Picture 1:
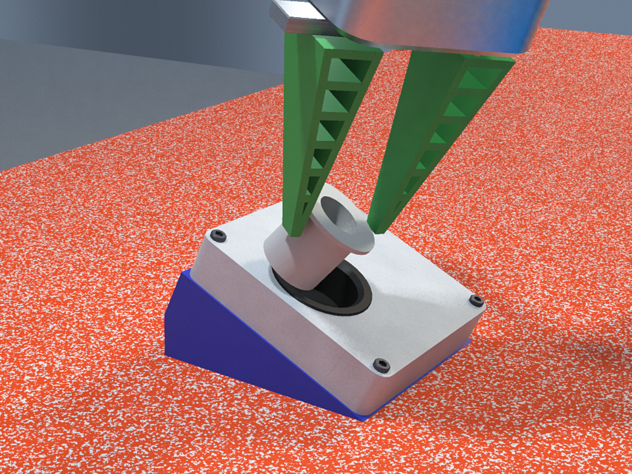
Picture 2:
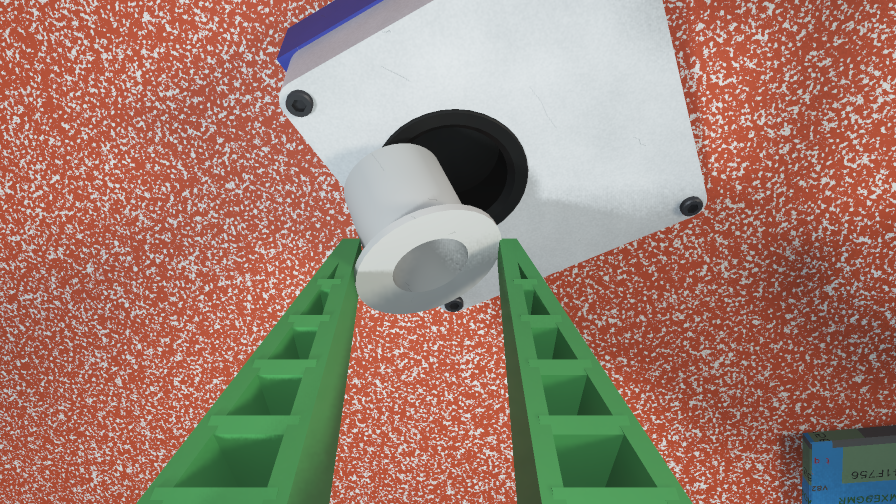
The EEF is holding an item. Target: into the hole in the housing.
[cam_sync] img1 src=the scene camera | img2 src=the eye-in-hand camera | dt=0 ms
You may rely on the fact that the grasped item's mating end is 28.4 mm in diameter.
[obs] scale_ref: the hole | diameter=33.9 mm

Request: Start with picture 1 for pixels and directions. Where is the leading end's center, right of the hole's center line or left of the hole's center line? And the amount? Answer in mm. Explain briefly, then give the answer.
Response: Leading end at x=290, y=263, hole at x=323, y=278
Gap along the axis ≈ 4.7 mm
Pushed straight in, it lands at x=286, y=272
Its miss has a component of 36.0 px left
Scale that way ≈ 2.38 px/mm
Offset = 36.0 / 2.38 = 15.1 mm
So: Left, 15.1 mm
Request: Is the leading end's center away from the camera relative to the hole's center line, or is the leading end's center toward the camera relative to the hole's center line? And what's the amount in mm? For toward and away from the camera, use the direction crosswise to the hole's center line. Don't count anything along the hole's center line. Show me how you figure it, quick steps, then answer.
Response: Picture 1: leading end at x=290, y=263, hole at x=323, y=278
Picture 2: leading end at x=393, y=184, hole at x=451, y=182
Let g be the gap along the axis, d the offset away from picture 1's camera, and s the offset to the right in picture 1
s ≈ -15.1 mm
In picture 1 it looks -0.5 mm out along the axis: 0.85 g + 0.53 d + 0.01 s = -0.5
In picture 2 it looks -2.0 mm out along the axis: 0.57 g - 0.55 d + 0.61 s = -2.0
Solving: g = 4.7 mm, d = -8.2 mm
So: Toward, 8.2 mm
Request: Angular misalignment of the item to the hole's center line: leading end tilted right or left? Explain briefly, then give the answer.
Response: Leading end at x=290, y=263
30 mm back along its center line: x=337, y=216
If it were straight, that would be at x=316, y=205
The difference has a component of 23.4 px right
At about 2.49 px/mm, that's 23.4 / 2.49 = 9.4 mm
Its rear end leans asin(9.4 / 30) = 18° that way, so its leading end points left
So: Left
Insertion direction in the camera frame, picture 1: [-0.37, 0.78, 0.50]
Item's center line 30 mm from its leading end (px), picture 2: x=429, y=263
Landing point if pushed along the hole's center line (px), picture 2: x=393, y=175
